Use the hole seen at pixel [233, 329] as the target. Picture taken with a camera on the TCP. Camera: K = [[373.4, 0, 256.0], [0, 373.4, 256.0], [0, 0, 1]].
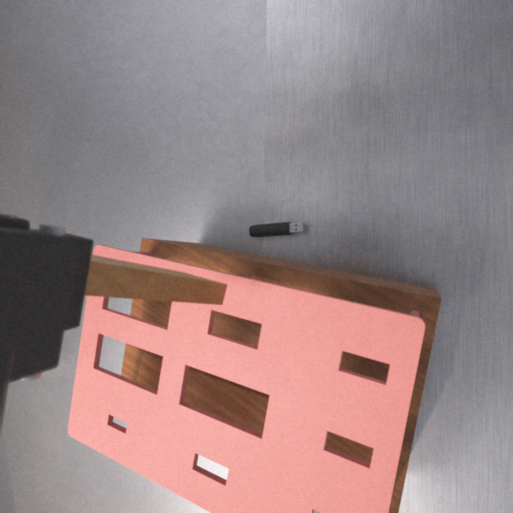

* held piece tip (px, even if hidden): [202, 288]
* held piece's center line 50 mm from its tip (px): [130, 278]
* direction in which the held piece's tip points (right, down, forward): [0.43, 0.15, 0.89]
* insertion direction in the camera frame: [0.42, 0.02, 0.91]
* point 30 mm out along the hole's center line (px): [204, 339]
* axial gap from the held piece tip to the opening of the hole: 23.1 mm
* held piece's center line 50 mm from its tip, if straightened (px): [131, 295]
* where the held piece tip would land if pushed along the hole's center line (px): [225, 285]
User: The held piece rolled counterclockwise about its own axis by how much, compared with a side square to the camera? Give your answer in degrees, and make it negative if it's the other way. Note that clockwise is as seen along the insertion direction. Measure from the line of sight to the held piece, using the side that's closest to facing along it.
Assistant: -7.1
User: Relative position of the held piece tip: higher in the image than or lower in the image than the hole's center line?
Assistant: higher
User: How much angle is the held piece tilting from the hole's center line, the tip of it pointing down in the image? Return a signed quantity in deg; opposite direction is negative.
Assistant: 7.7
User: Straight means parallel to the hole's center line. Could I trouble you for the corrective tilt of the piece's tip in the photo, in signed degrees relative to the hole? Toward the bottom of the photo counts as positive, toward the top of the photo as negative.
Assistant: -7.7°
